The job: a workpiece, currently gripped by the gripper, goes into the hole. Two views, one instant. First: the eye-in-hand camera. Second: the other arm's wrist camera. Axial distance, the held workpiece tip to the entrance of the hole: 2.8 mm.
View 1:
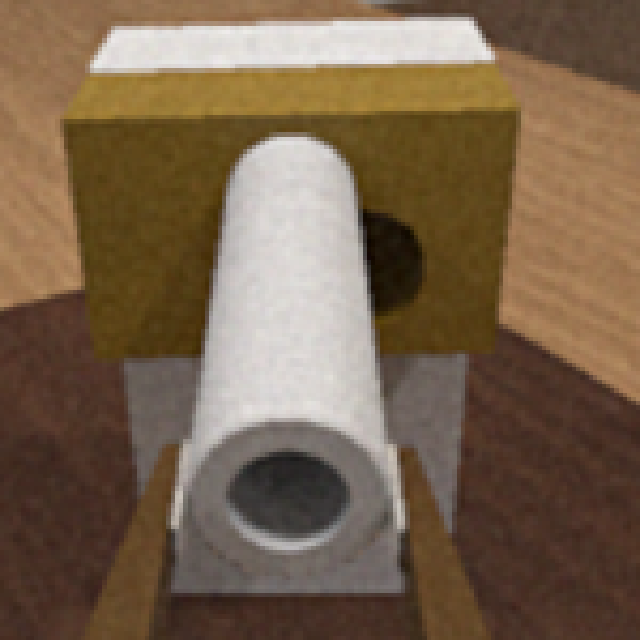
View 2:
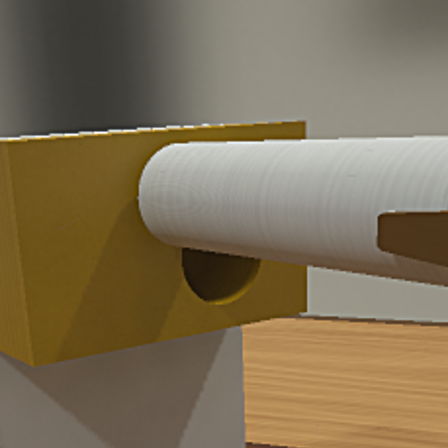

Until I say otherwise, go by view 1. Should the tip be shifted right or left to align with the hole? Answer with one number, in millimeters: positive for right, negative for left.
12

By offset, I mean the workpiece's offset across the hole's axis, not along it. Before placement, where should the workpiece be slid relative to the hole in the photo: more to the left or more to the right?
It should be slid more to the right.

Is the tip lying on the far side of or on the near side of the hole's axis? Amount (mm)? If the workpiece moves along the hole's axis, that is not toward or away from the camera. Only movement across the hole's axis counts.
16 mm to the near side

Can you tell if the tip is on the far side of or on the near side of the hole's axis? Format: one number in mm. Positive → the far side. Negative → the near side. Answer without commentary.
-16
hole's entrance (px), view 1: [361, 271]
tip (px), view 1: [291, 199]
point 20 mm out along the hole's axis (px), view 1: [367, 319]
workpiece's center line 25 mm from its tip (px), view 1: [290, 256]
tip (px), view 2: [180, 195]
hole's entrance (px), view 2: [222, 255]
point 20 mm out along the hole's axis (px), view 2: [271, 262]
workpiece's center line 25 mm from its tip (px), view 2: [243, 199]
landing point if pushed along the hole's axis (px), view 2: [174, 195]
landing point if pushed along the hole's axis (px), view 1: [291, 193]

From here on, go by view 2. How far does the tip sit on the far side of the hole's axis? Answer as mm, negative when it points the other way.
-16

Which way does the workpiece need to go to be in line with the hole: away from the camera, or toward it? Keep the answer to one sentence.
It needs to go away from the camera.

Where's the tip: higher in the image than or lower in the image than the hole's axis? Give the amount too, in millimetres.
13 mm higher
